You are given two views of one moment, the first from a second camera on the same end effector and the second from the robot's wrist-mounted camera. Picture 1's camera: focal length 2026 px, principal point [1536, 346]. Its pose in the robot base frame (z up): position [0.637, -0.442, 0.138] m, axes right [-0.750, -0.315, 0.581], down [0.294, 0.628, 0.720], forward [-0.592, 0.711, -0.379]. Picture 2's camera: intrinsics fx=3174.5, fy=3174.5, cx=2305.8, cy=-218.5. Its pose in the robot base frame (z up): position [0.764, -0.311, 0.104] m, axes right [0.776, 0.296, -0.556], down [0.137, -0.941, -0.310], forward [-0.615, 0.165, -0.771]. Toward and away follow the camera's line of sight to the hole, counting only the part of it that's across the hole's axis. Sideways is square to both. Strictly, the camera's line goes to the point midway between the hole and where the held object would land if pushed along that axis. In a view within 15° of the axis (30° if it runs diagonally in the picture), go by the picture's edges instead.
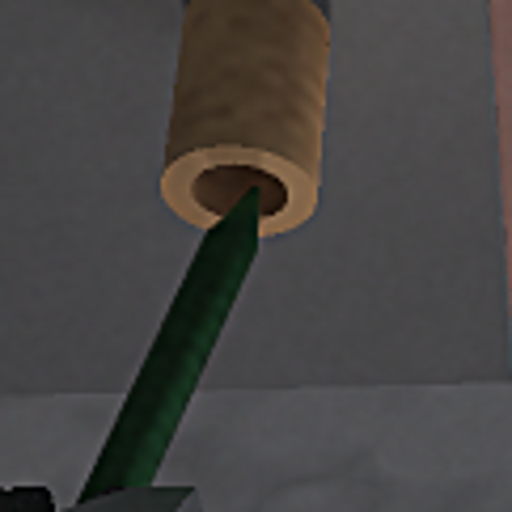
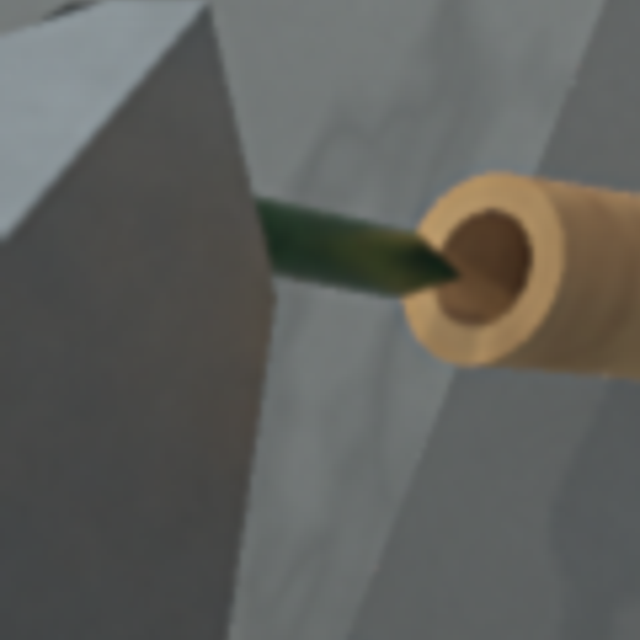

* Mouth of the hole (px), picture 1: [240, 192]
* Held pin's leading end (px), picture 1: [256, 188]
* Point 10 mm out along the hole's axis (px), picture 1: [226, 314]
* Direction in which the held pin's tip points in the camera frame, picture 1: [-0.01, -0.81, 0.58]
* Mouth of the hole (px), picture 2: [482, 268]
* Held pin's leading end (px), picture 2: [456, 275]
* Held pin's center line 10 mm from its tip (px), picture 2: [323, 248]
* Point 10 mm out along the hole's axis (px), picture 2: [289, 244]
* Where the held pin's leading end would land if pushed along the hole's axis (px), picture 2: [460, 276]
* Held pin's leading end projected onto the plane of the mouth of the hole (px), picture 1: [257, 185]
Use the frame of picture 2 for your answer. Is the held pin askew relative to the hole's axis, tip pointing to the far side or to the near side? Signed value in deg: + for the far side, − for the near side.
15
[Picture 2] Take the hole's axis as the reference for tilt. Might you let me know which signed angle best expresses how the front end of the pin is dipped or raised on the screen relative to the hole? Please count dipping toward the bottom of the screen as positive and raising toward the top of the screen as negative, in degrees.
+3°
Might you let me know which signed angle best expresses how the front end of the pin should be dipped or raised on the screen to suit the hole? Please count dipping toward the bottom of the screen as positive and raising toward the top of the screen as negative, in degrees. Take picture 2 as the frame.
-3°
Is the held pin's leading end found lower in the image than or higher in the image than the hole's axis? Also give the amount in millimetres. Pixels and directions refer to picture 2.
0.5 mm lower
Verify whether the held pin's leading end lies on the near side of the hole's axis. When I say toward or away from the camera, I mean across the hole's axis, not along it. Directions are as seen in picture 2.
No
